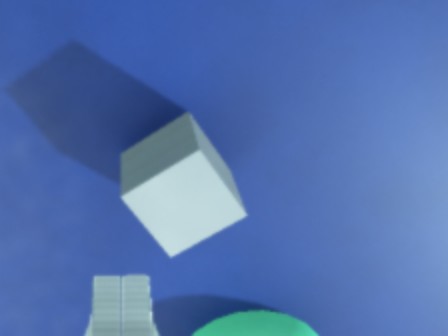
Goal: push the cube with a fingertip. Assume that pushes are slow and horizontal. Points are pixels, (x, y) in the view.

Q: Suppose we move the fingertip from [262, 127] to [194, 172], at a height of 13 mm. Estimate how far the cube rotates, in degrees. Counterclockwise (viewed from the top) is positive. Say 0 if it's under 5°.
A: 0
